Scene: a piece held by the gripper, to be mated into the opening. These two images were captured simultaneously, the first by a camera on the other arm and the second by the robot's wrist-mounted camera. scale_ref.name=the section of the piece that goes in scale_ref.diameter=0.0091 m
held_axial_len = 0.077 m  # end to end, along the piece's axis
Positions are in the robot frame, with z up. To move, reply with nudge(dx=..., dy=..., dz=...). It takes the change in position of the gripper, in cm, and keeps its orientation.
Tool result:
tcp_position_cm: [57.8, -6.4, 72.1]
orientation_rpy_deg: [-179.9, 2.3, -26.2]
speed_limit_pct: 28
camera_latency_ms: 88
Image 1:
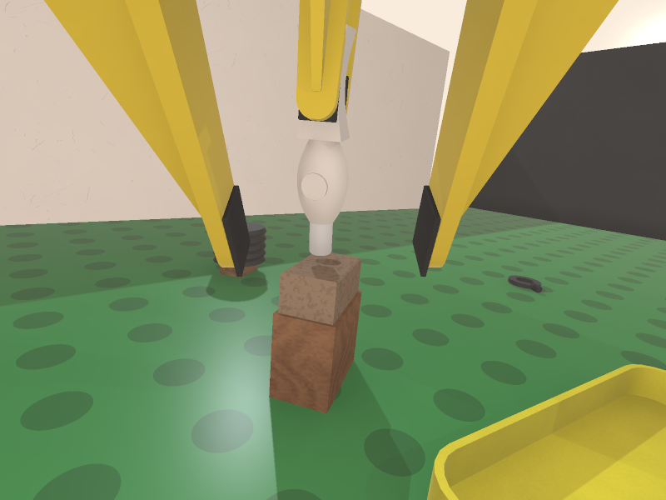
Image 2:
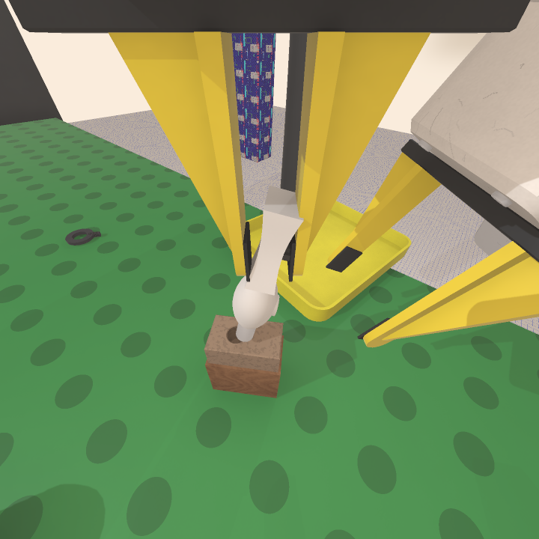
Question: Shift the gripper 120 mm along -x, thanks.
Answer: nudge(dx=-12.0, dy=0.0, dz=0.0)
